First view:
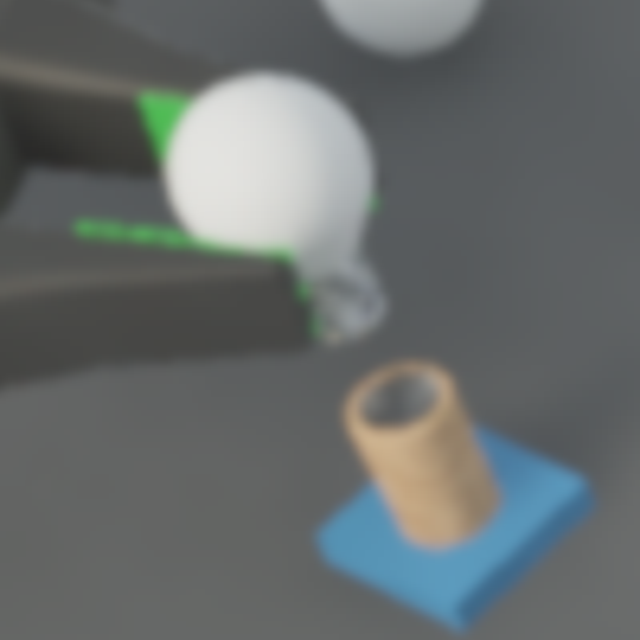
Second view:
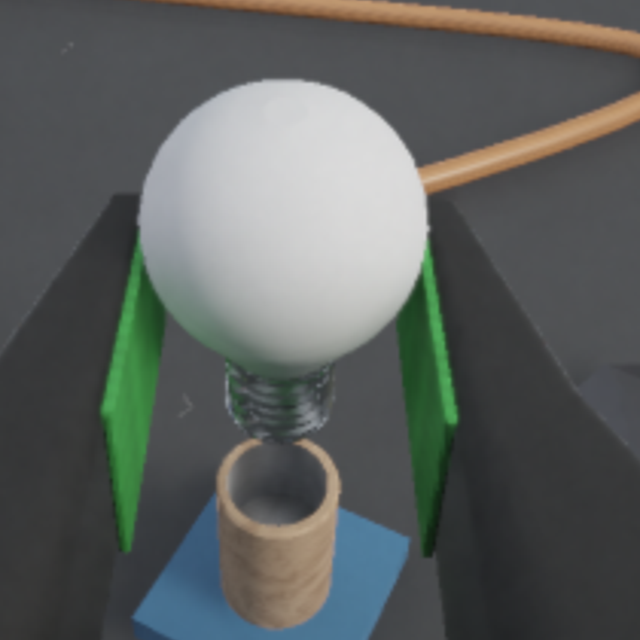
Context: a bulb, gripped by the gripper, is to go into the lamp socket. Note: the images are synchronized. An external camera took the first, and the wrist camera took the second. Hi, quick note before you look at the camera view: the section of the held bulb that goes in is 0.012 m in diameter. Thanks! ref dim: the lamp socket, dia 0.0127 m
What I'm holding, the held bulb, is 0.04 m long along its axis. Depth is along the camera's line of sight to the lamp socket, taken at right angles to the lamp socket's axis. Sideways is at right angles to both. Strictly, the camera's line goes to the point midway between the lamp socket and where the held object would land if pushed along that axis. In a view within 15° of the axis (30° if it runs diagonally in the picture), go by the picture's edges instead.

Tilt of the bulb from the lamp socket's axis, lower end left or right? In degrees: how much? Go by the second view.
0°
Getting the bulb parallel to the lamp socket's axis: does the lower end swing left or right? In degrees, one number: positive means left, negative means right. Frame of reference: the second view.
0
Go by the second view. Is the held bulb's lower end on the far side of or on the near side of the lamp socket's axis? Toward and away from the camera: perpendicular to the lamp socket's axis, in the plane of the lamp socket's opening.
near side
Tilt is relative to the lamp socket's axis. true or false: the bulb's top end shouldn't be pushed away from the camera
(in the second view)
false
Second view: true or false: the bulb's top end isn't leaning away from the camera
true
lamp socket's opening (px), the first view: (399, 401)
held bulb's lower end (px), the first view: (345, 314)
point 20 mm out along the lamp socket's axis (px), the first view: (353, 305)
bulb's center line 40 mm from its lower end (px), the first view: (235, 105)
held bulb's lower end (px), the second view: (279, 402)
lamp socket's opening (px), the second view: (277, 482)
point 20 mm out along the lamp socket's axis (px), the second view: (280, 379)
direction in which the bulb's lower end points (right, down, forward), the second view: [-0.02, 0.69, 0.72]
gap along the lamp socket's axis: 18 mm
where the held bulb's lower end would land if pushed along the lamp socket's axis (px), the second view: (277, 494)
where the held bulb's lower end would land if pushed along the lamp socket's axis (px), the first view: (387, 401)
